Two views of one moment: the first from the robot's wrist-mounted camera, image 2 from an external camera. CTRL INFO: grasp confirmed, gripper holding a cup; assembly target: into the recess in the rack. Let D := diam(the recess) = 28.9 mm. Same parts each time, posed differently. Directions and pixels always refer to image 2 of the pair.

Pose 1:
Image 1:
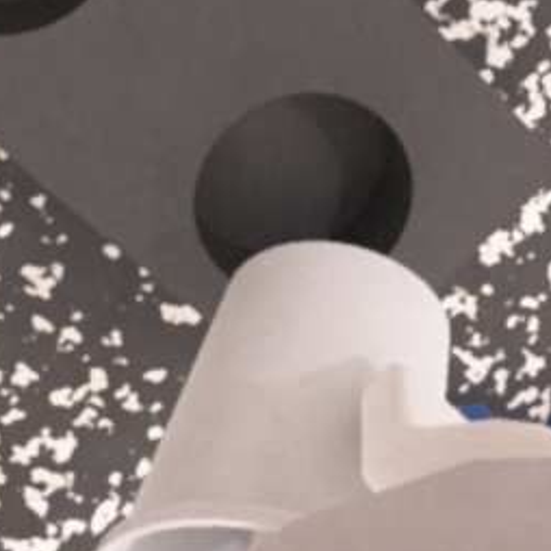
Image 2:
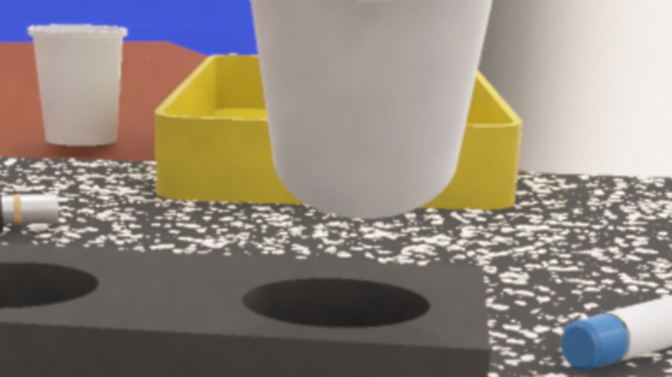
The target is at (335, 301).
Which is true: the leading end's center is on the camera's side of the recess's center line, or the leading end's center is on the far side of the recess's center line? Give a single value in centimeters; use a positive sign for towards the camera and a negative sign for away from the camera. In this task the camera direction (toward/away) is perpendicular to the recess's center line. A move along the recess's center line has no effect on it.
0.48
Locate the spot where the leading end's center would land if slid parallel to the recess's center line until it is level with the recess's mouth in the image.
(357, 310)

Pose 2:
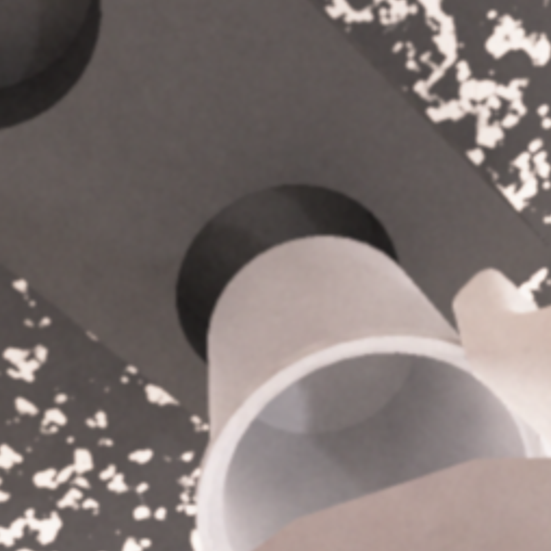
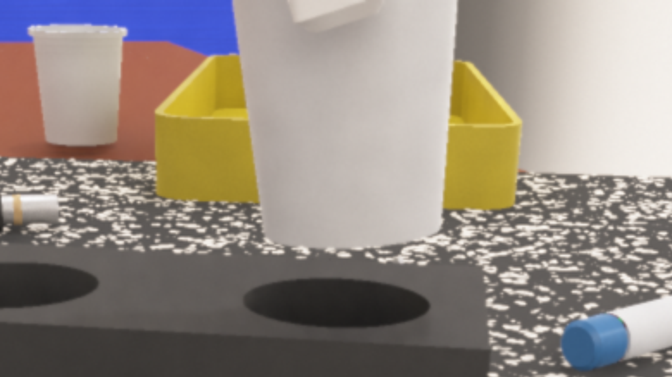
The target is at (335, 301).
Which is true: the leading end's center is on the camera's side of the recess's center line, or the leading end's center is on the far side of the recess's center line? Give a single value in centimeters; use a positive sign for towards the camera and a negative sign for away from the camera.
0.01
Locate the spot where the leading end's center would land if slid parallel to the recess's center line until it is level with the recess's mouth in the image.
(348, 302)

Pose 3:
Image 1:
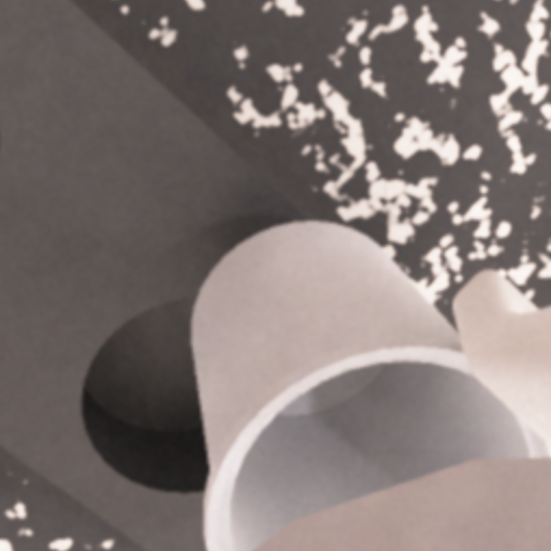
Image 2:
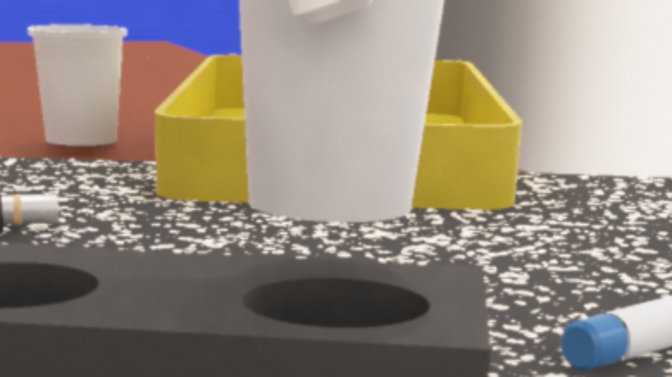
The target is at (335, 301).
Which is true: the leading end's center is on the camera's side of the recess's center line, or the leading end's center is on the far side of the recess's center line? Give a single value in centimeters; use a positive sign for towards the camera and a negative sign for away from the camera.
-1.92
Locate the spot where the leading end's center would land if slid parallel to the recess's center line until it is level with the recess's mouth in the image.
(327, 270)

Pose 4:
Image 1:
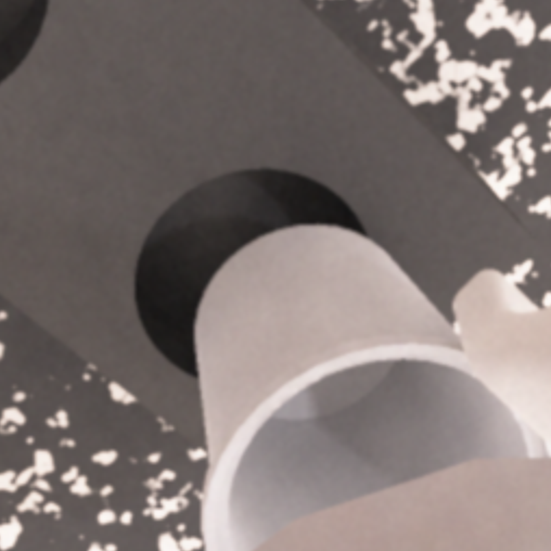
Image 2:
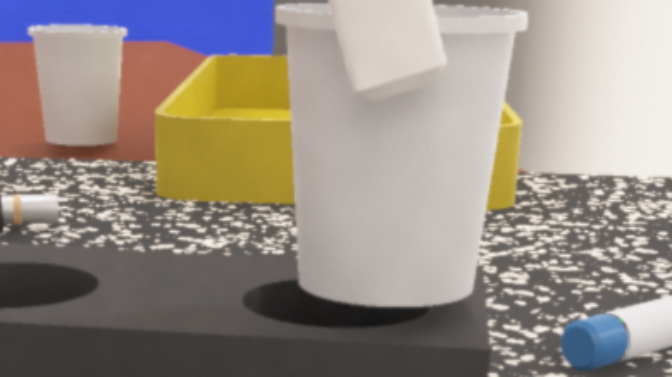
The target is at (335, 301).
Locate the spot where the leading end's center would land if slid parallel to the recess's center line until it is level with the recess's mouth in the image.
(384, 303)

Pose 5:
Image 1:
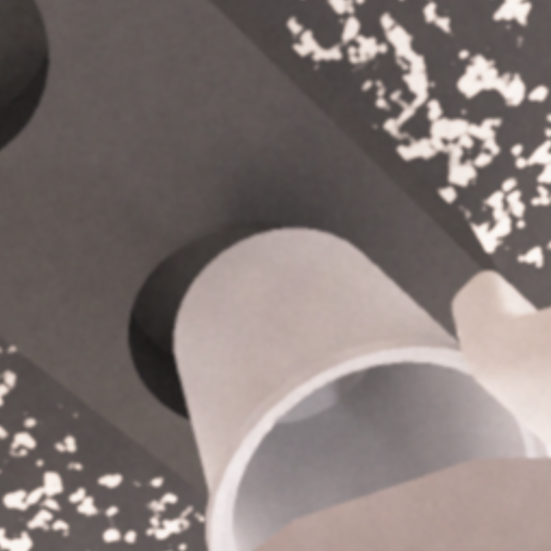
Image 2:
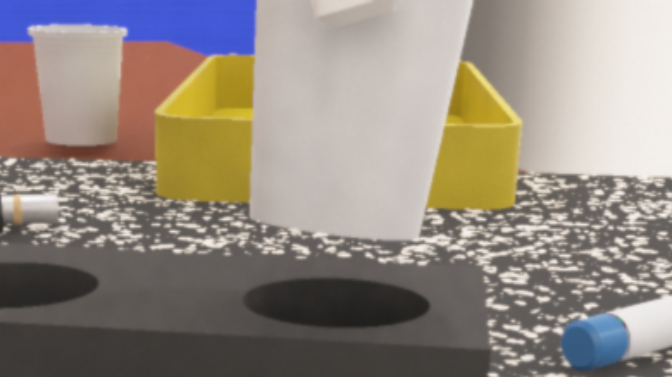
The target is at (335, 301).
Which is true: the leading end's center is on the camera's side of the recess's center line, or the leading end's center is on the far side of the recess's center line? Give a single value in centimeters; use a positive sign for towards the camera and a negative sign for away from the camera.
-0.66
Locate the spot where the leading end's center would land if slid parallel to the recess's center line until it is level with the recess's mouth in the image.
(331, 290)

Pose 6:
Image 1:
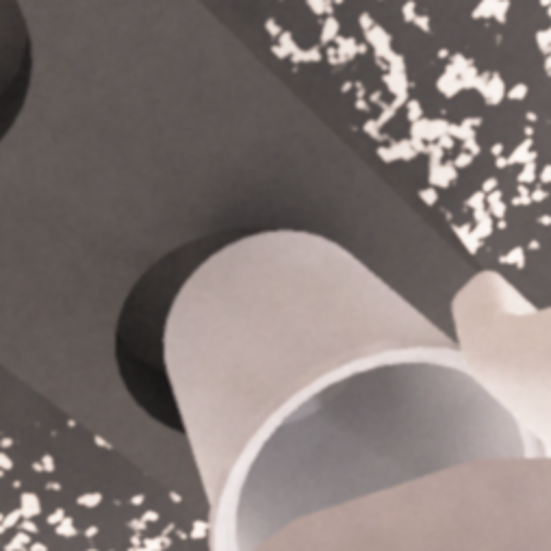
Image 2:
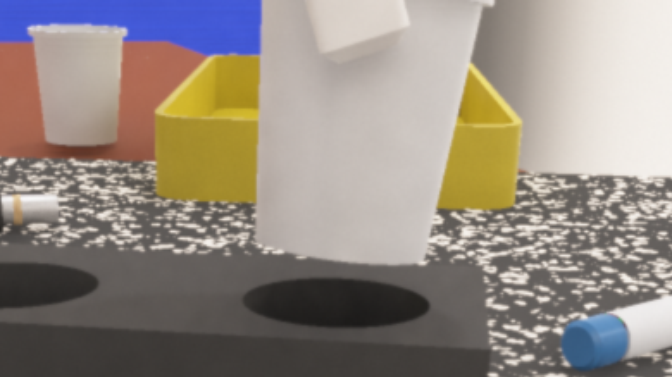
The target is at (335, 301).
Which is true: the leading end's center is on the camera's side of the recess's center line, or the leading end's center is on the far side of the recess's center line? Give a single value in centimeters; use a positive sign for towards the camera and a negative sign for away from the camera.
-0.55
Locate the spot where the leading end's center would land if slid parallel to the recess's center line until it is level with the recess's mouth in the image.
(337, 292)
